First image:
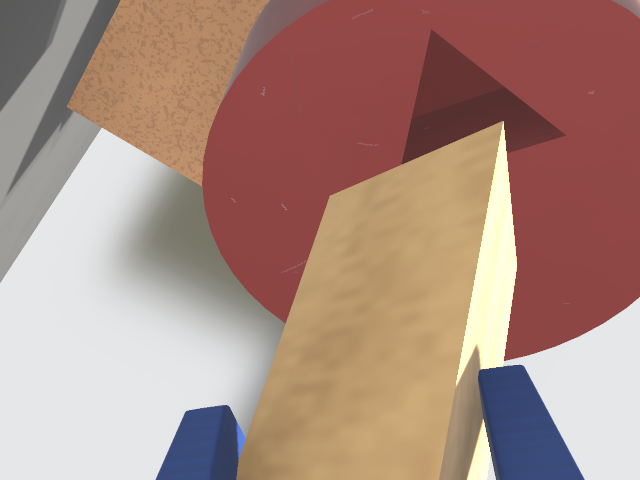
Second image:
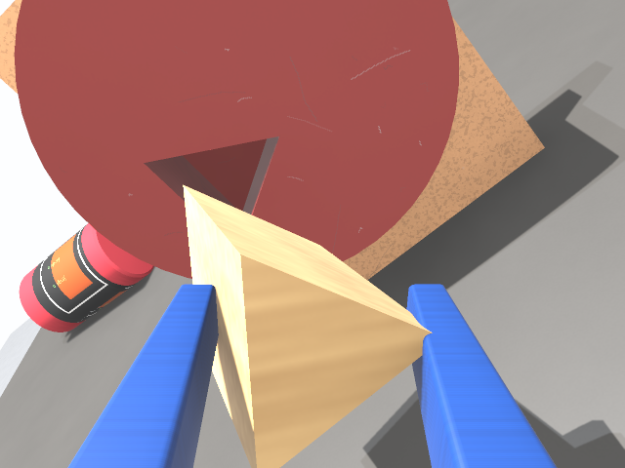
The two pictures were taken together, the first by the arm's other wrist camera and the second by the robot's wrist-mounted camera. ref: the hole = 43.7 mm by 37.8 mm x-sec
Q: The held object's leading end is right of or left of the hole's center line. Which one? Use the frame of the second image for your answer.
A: Right

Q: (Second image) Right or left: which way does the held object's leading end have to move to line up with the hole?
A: Left

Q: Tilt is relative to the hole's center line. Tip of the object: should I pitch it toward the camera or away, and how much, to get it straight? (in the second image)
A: Toward, 15°

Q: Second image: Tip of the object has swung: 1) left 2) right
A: 1

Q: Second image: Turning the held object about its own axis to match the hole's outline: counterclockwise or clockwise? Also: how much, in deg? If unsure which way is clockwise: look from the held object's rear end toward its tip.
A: 40° counterclockwise

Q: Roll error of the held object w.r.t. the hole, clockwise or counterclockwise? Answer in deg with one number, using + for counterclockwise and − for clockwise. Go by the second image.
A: -40

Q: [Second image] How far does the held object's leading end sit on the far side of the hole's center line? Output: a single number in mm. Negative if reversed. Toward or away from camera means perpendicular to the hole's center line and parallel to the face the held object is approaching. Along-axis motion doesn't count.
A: +5.0

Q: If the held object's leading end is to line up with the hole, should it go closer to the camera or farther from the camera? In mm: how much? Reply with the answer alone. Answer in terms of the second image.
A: 5.0 mm closer
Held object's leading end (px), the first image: (446, 200)
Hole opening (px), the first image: (463, 121)
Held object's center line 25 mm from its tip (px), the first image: (421, 310)
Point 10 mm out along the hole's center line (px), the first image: (467, 144)
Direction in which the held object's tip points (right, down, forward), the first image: [0.28, -0.81, 0.52]
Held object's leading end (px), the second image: (235, 256)
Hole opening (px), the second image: (221, 185)
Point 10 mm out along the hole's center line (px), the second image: (219, 198)
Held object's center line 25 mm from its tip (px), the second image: (257, 284)
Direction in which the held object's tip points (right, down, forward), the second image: [-0.32, -0.23, 0.92]
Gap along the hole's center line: 37.2 mm
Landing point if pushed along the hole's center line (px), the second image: (239, 202)
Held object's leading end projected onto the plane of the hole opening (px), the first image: (437, 104)

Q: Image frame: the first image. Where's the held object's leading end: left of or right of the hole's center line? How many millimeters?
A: 5.7 mm left

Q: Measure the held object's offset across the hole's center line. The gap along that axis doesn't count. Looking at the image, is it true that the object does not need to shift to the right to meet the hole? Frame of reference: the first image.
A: No
